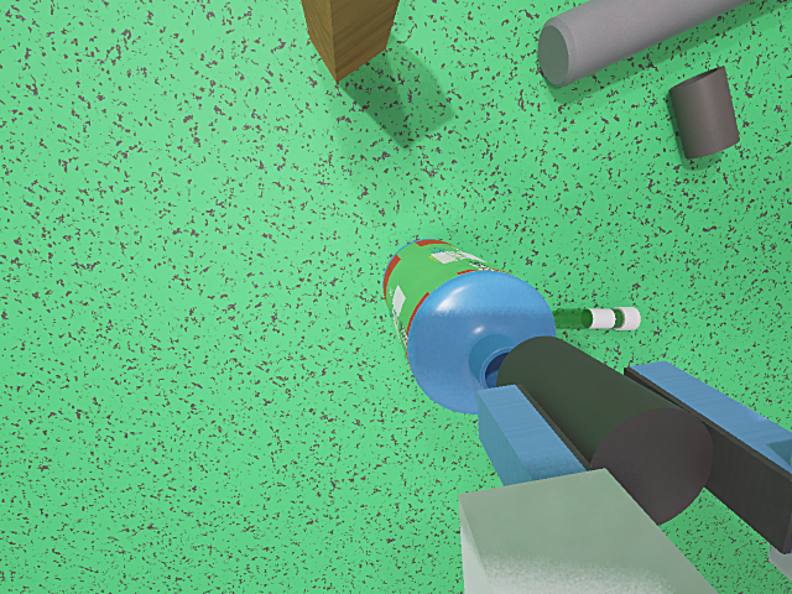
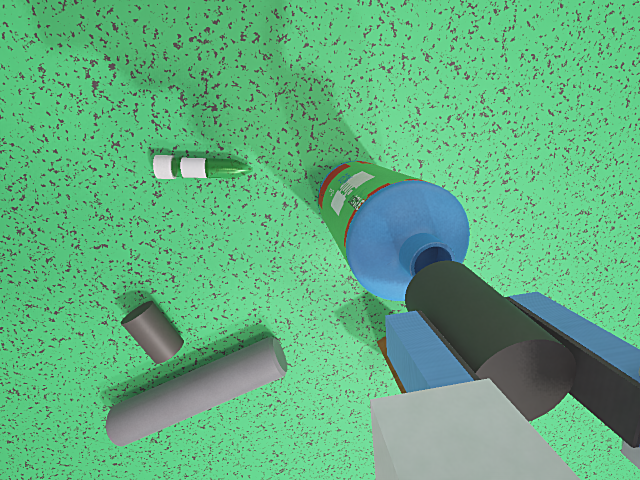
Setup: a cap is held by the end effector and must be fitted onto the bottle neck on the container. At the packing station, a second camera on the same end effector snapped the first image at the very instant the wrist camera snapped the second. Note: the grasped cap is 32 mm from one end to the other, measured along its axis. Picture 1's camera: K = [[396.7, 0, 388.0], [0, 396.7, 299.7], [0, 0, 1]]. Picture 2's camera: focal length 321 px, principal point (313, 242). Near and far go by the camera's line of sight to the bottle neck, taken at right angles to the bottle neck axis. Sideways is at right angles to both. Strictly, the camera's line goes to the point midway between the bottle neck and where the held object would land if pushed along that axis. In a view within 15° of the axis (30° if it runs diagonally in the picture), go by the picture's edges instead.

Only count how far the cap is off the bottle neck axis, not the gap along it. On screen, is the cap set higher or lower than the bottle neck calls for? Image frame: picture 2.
lower
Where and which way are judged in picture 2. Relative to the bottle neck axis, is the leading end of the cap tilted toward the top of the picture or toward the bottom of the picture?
Up
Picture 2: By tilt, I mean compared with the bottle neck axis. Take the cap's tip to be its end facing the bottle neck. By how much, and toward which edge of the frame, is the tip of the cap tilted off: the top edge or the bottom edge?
3° toward the top edge
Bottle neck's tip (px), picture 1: (507, 374)
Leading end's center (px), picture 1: (538, 378)
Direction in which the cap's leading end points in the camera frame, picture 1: [-0.13, -0.23, 0.97]
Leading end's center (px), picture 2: (440, 293)
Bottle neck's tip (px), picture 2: (433, 264)
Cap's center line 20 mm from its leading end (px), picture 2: (483, 341)
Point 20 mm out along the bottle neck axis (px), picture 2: (472, 297)
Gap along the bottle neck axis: 10.3 mm
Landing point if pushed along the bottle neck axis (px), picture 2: (423, 277)
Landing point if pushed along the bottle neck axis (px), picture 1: (518, 359)
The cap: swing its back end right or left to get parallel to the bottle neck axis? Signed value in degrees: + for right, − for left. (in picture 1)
-3
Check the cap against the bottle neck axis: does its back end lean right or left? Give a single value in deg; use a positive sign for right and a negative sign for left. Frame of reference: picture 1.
3
